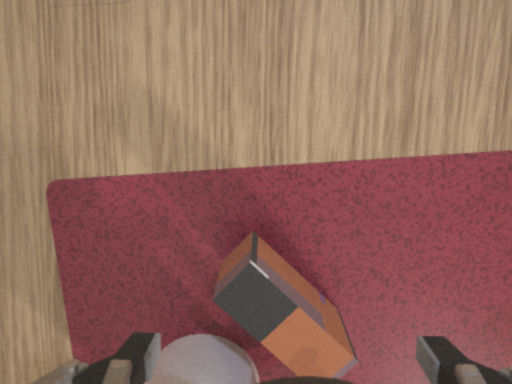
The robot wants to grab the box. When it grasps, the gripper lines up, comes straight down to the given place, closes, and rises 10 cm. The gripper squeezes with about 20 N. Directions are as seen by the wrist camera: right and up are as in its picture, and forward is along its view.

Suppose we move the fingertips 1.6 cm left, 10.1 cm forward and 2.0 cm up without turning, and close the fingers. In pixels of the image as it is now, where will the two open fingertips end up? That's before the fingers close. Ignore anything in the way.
(171, 252) and (326, 254)

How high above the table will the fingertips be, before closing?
4.3 cm

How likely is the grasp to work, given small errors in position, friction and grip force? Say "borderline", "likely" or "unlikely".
unlikely

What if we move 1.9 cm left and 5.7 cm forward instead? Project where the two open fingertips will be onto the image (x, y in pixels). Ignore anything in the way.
(148, 303) and (334, 305)

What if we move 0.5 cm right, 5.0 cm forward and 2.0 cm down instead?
(194, 346) and (388, 349)

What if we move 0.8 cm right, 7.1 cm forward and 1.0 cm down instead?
(204, 314) and (380, 316)
